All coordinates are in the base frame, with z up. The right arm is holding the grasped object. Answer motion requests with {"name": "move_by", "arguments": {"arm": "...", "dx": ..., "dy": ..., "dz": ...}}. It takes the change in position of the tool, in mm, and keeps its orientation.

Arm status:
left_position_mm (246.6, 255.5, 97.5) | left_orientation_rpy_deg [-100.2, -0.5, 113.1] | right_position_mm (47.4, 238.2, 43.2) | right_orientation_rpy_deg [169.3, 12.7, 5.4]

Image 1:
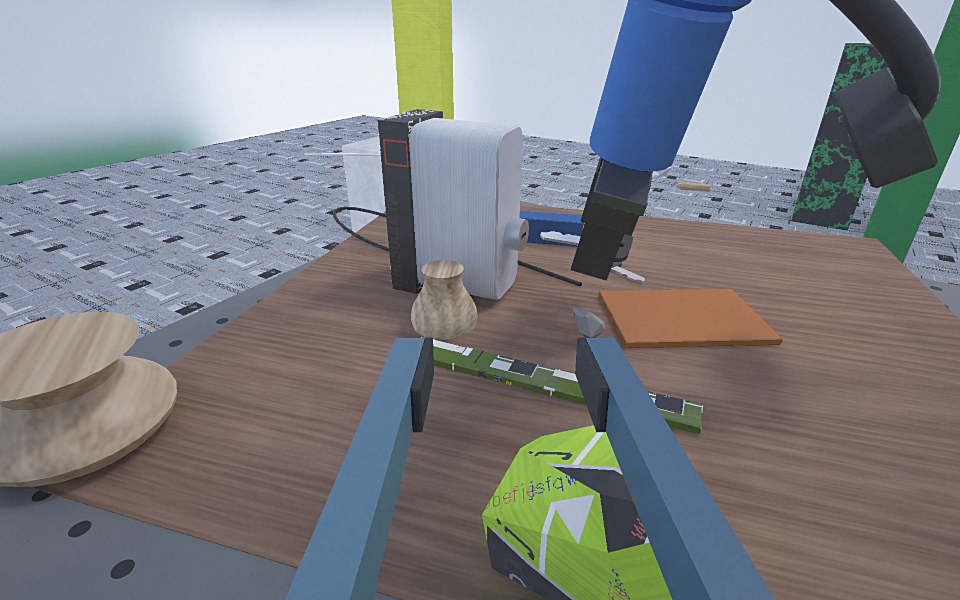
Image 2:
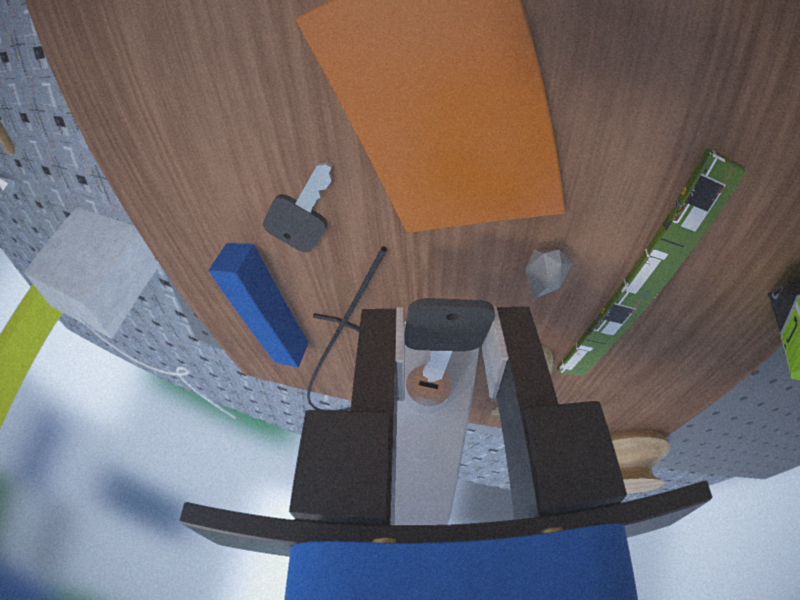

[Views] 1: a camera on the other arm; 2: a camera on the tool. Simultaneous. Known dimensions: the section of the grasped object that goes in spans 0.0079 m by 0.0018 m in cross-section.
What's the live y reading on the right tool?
238.2
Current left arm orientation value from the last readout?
[-100.2, -0.5, 113.1]
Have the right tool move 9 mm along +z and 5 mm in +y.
{"name": "move_by", "arguments": {"arm": "right", "dx": 0.0, "dy": 5.0, "dz": 9.0}}
